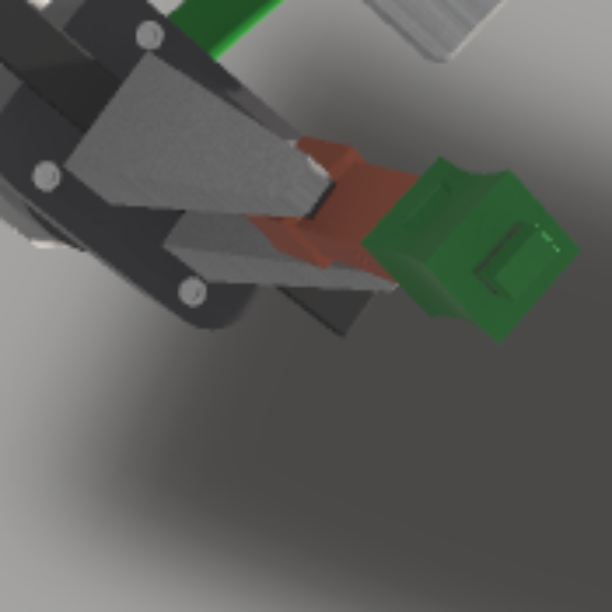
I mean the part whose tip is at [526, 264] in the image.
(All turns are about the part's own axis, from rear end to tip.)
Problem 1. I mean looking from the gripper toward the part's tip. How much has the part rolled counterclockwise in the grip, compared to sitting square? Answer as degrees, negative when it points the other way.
+8
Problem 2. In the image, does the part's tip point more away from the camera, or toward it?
toward
